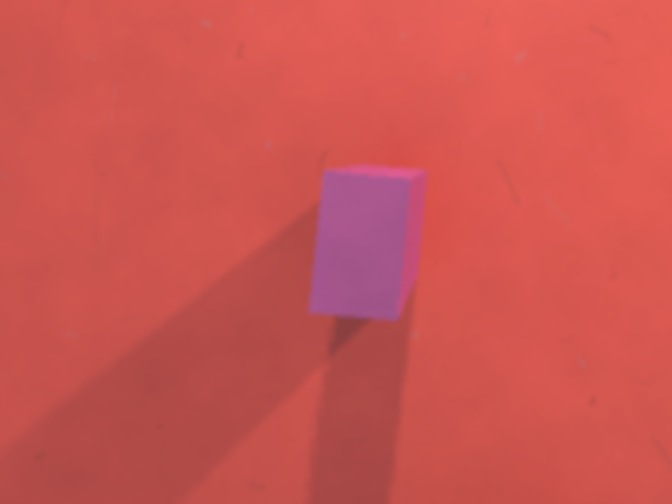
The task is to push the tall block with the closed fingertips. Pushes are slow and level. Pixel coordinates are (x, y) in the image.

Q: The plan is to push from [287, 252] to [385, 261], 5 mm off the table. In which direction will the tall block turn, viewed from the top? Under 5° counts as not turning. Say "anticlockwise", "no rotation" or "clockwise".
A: anticlockwise
